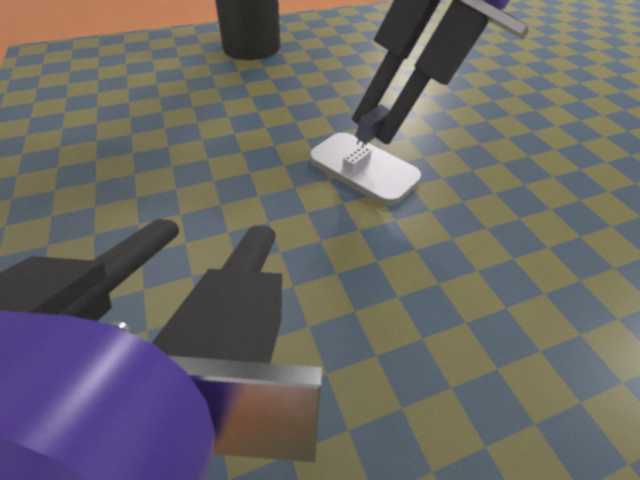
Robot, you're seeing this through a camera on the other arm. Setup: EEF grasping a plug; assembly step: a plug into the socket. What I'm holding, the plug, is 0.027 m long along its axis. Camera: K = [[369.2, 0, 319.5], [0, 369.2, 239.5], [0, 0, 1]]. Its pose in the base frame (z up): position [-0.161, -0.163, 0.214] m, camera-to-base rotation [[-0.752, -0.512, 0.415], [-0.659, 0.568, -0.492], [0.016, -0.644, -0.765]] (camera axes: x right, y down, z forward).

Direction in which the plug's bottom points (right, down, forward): [-0.17, 0.53, 0.83]
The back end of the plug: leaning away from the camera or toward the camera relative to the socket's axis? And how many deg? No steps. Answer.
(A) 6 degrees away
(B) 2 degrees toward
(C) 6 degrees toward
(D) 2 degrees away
C
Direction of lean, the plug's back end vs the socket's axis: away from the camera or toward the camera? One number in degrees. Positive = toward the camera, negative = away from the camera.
6
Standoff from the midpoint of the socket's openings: 13.8 mm
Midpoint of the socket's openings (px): (357, 153)
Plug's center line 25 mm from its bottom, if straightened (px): (370, 113)
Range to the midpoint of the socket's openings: 33.0 cm
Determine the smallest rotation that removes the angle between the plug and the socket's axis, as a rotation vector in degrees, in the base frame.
[0, 12, 0]
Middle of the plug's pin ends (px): (367, 140)
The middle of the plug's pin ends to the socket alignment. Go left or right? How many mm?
Left, 6.7 mm
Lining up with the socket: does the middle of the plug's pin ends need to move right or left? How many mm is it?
Left, 6.7 mm
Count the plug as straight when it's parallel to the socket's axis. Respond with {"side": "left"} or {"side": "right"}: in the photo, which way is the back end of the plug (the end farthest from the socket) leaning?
{"side": "right"}
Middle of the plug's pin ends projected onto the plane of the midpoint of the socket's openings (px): (365, 153)
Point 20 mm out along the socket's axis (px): (359, 133)
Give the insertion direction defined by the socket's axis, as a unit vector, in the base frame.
[0.00, 0.00, -1.00]
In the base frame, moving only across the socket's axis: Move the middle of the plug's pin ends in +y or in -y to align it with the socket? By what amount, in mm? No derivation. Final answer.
+y, 4.3 mm
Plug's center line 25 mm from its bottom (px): (376, 116)
